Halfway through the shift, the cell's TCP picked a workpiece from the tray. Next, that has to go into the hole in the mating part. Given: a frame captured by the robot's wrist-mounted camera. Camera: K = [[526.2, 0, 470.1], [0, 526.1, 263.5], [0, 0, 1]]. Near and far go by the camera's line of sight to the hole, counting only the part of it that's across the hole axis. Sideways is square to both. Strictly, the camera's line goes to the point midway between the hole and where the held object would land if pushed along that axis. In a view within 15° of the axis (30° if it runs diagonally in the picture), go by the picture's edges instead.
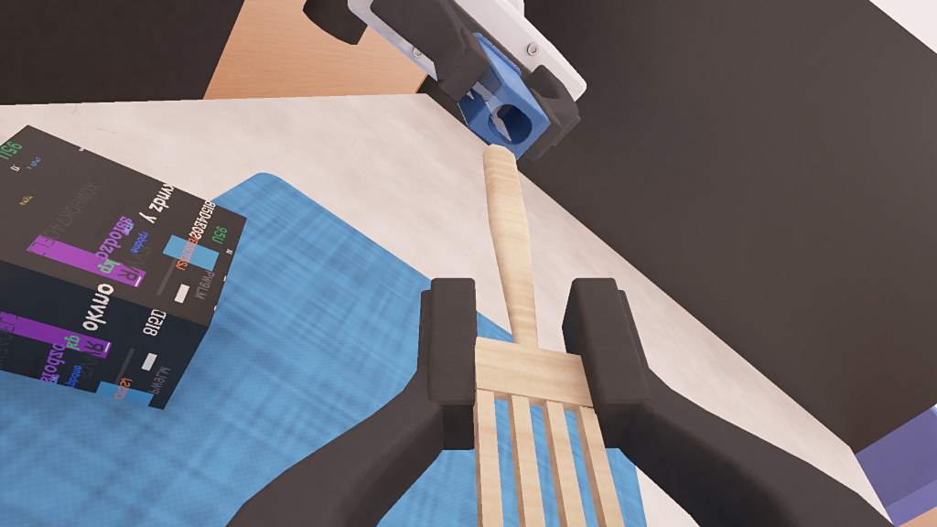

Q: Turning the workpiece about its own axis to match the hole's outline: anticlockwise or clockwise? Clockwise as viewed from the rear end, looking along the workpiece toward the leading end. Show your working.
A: Across its leading end, its midline runs from (488, 147) to (506, 152)
Matched to the hole, that would run from (490, 144) to (504, 155)
So it's rolled about 25° anticlockwise
Answer: Clockwise
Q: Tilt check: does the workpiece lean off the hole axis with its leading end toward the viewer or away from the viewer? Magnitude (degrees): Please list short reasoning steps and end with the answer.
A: Leading end at (497, 150)
50 mm back along its center line: (515, 268)
If it were straight, that would be at (559, 275)
The difference has a component of 22.7 px toward the viewer
At about 3.53 px/mm, that's 22.7 / 3.53 = 6.4 mm
Its rear end leans asin(6.4 / 50) = 7° that way, so its leading end points away from the viewer
Answer: 7° away
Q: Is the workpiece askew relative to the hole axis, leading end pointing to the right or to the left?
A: Right
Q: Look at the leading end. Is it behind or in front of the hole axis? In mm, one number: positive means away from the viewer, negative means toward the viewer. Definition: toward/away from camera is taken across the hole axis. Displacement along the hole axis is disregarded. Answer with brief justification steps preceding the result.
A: Leading end at (497, 150), hole at (510, 125)
Gap along the axis ≈ 13.9 mm
Pushed straight in, it lands at (485, 126)
Its miss has a component of 11.3 px toward the viewer
Scale that way ≈ 3.04 px/mm
Offset = 11.3 / 3.04 = 3.7 mm
Answer: -3.7
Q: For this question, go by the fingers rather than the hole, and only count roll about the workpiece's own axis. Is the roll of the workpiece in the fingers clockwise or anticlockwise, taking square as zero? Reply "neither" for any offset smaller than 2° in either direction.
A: Clockwise
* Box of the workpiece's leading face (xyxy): [488, 144, 507, 155]
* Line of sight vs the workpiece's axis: 27°
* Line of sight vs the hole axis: 31°
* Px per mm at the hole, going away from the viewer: 3.0
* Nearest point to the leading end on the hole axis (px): (523, 148)
